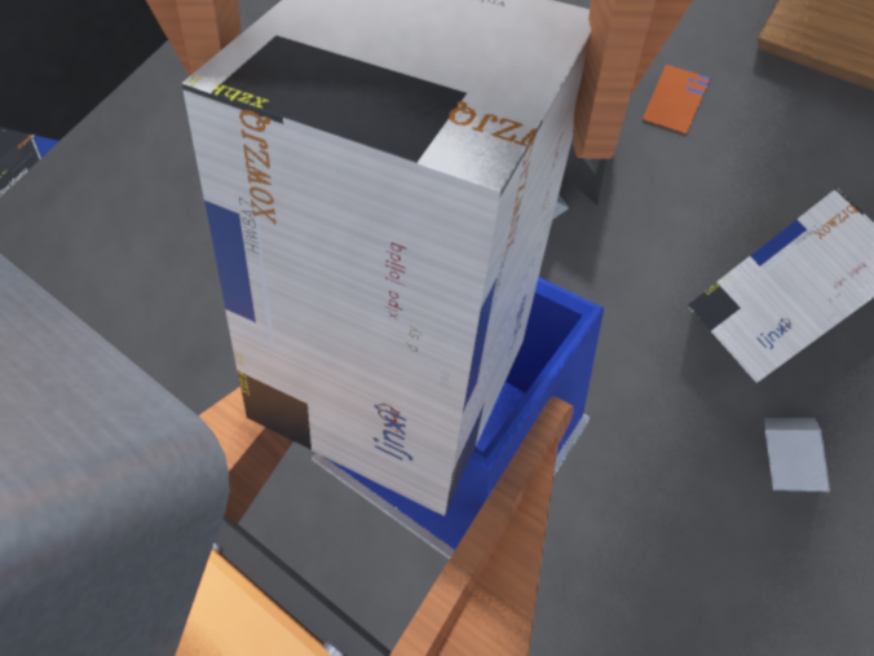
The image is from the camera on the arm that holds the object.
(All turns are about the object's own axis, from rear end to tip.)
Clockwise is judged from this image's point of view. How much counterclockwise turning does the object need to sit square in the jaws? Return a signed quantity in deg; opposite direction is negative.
24

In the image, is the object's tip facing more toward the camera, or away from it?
away

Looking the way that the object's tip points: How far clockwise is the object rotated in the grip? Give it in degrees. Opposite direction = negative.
24
